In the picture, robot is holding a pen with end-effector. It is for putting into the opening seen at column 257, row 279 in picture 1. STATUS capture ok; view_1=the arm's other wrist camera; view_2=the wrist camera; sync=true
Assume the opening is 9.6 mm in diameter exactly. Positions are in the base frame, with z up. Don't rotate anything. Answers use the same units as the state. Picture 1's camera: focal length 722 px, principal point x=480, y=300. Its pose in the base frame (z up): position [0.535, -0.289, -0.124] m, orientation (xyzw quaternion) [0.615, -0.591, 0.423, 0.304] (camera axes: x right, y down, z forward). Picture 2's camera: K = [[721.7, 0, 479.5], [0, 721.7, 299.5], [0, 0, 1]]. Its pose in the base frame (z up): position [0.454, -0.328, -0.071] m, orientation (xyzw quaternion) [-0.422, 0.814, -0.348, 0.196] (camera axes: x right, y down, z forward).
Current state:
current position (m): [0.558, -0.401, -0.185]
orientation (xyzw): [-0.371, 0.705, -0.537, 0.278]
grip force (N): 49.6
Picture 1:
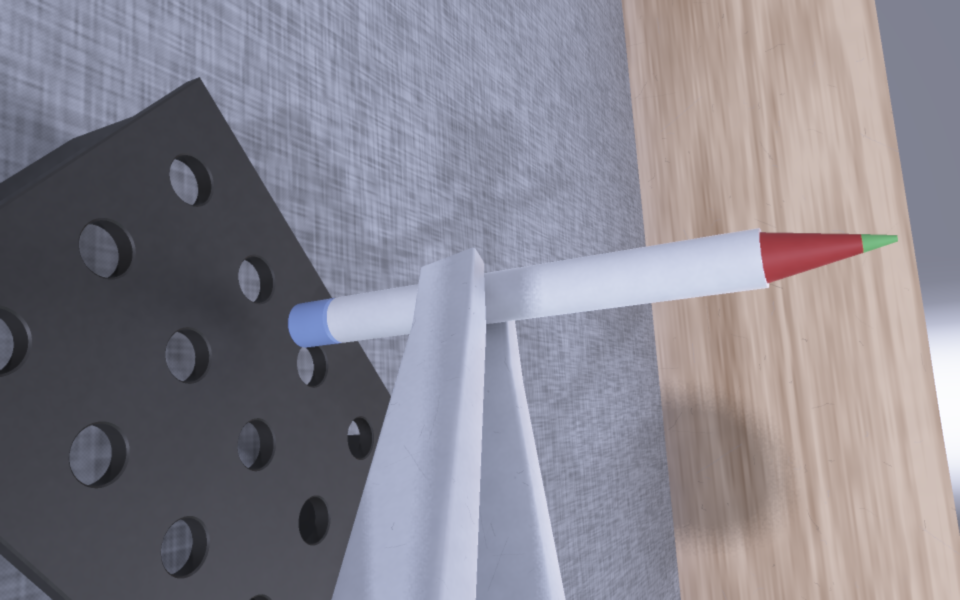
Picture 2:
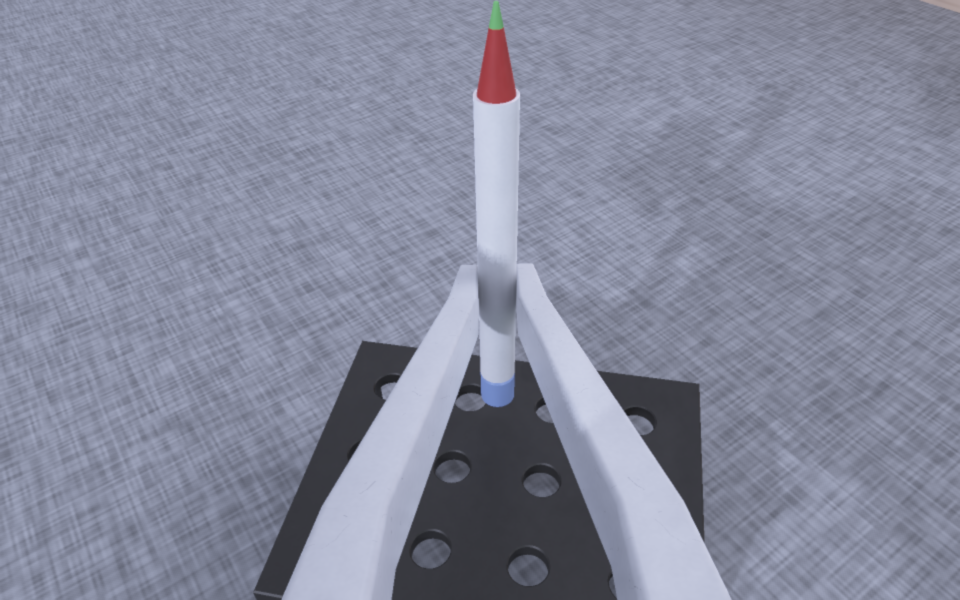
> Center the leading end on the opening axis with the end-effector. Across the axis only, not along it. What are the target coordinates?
[0.568, -0.399, -0.185]
